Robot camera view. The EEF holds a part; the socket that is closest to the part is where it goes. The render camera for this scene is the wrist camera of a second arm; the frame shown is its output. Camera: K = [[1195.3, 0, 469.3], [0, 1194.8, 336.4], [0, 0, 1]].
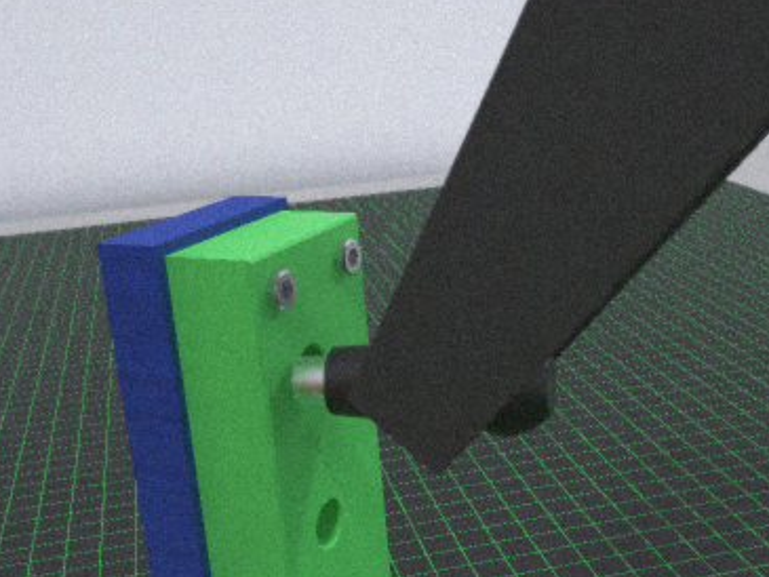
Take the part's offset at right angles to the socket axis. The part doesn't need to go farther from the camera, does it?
Yes, it does.

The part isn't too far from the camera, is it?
No, it isn't.

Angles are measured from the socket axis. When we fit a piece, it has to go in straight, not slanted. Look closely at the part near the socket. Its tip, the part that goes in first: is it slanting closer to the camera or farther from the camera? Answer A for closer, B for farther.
A

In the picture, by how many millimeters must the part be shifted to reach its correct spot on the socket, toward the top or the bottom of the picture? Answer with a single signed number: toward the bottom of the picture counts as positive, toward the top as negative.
-1.8 mm

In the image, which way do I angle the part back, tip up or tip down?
Tip up
